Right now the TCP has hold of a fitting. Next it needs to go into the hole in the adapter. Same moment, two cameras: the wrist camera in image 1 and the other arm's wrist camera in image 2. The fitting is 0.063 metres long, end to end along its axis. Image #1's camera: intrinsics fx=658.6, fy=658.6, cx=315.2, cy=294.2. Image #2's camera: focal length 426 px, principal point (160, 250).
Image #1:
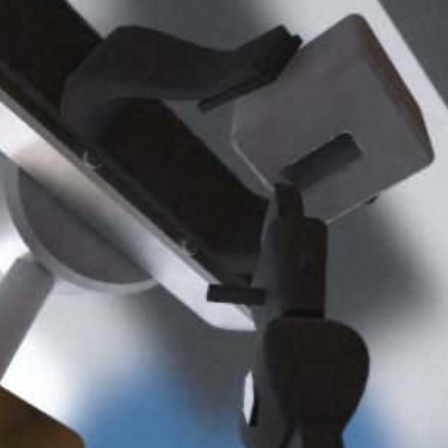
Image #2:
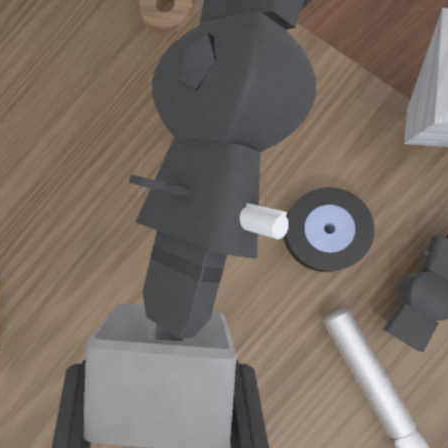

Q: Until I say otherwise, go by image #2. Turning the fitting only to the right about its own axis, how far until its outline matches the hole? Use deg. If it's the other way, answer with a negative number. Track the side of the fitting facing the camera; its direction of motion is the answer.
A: -42
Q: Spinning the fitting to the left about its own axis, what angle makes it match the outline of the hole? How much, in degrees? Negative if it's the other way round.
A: 42
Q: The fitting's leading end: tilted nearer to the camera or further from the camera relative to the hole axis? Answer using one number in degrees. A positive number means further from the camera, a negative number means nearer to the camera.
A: 1
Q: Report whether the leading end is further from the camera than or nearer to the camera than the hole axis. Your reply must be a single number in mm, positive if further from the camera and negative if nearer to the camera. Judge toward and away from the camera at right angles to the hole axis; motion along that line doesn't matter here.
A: -10
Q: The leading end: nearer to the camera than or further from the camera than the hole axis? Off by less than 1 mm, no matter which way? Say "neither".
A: nearer
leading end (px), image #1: (278, 202)
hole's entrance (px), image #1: (322, 165)
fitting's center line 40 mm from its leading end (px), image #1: (299, 393)
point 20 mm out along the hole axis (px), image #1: (326, 232)
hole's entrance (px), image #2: (168, 327)
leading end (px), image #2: (168, 327)
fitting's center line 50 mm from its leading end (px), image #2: (246, 19)
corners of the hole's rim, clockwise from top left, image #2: (156, 316), (184, 318), (183, 340), (149, 337)
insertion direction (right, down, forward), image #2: [-0.05, 0.99, 0.11]
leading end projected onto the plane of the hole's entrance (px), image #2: (168, 344)
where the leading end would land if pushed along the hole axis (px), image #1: (279, 193)
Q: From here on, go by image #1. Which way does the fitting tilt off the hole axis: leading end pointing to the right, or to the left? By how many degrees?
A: left, 5°
